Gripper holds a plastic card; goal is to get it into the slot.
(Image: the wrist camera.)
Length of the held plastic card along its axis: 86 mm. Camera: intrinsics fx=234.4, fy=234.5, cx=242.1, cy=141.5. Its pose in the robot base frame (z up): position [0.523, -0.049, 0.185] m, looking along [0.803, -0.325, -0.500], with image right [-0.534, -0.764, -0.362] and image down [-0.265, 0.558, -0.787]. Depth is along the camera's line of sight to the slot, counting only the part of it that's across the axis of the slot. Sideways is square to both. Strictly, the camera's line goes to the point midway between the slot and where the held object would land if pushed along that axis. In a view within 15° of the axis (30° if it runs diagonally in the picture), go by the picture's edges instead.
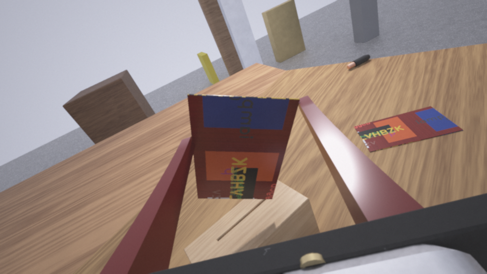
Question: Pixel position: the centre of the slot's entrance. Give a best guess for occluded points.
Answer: x=245, y=216
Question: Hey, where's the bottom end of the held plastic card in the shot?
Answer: x=235, y=198
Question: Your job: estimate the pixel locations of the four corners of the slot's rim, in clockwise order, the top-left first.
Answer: x=217, y=239, x=269, y=194, x=270, y=195, x=218, y=240
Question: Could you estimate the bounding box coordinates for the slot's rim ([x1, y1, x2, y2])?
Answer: [217, 194, 270, 240]
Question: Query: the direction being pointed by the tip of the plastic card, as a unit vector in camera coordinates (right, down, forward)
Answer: [-0.07, 0.73, 0.68]
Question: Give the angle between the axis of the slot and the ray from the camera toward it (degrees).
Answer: 44
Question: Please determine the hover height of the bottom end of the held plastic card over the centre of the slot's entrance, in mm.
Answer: 21.9
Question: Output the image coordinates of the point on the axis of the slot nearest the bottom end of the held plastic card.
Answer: x=234, y=197
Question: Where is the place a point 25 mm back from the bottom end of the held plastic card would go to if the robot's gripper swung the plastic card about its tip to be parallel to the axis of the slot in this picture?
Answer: x=221, y=173
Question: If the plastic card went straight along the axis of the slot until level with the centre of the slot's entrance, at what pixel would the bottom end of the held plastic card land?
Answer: x=246, y=217
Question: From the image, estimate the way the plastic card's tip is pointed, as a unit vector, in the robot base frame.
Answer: [0.39, 0.24, -0.89]
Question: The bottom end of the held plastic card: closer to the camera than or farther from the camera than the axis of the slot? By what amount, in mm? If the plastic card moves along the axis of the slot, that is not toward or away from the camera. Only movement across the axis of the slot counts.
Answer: 1.7 mm closer
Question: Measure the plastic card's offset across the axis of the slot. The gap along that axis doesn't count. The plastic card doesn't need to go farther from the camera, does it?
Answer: Yes, it does.
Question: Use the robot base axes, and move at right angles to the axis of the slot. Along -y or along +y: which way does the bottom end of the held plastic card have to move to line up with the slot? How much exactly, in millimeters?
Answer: 0.3 mm -y
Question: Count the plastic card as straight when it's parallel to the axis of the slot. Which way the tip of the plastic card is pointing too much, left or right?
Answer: It points too much to the left.
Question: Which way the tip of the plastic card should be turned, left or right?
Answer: It should be turned to the right.
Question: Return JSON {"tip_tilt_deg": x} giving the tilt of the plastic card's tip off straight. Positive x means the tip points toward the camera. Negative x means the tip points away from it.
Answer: {"tip_tilt_deg": -20}
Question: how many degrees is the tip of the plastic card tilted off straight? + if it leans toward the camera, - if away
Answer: -20°
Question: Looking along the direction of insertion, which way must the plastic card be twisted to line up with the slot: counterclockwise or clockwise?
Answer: counterclockwise
